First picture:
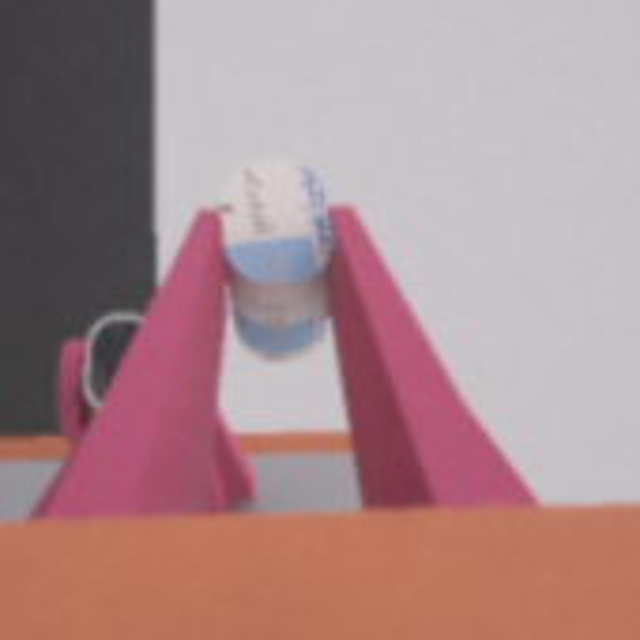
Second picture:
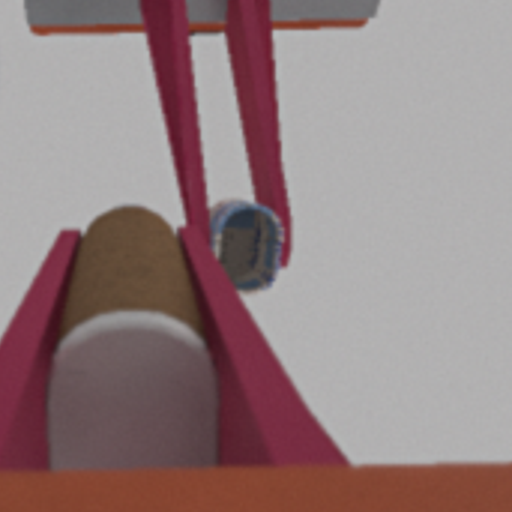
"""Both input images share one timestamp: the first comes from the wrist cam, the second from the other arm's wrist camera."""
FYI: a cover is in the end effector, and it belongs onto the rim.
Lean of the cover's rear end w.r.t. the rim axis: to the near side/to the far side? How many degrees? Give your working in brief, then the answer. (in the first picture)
Leading end at (277, 303)
20 mm back along its center line: (276, 245)
If it were straight, that would be at (278, 258)
The difference has a component of 13.1 px to the far side
At about 5.45 px/mm, that's 13.1 / 5.45 = 2.4 mm
Its rear end leans asin(2.4 / 20) = 7° that way, so its leading end points to the near side
Answer: Far side, 7°

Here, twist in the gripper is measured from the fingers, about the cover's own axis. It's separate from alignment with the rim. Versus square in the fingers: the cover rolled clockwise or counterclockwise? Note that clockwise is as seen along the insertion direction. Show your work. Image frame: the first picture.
Across its leading end, its midline runs from (231, 308) to (324, 297)
Square in the fingers, that would run from (231, 304) to (324, 301)
So it's rolled about 6° counterclockwise
Answer: Counterclockwise

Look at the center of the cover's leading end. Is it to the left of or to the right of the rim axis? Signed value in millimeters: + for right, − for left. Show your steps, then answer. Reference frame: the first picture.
Leading end at (277, 303), rim at (120, 362)
Gap along the axis ≈ 15.6 mm
Pushed straight on, it lands at (277, 332)
Its miss has a component of 159.6 px right
Scale that way ≈ 5.09 px/mm
Offset = 159.6 / 5.09 = 31.4 mm
Answer: 31.4

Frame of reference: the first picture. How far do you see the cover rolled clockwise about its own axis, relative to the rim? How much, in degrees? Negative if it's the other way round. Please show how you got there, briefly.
Across its leading end, its midline runs from (231, 308) to (324, 297)
Matched to the rim, that would run from (231, 304) to (324, 301)
So it's rolled about 6° counterclockwise
Answer: -6

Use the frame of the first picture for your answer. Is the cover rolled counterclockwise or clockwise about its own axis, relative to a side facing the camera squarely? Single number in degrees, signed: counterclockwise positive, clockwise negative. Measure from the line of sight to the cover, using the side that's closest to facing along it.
6

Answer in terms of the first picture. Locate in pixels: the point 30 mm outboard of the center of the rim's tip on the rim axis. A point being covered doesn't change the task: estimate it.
(96, 305)

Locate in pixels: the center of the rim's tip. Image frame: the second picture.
(129, 245)

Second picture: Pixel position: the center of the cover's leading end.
(248, 250)

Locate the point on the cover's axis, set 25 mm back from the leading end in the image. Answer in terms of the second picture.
(233, 240)

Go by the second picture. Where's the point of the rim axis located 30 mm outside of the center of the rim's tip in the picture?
(129, 220)

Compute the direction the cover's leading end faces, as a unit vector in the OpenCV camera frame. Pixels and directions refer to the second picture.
[0.01, 0.12, -0.99]

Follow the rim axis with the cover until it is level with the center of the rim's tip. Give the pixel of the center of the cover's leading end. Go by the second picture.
(258, 265)

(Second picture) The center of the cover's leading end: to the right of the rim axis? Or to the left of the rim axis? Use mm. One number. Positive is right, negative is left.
31.0

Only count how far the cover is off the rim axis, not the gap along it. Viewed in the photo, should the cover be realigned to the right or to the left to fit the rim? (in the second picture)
Left
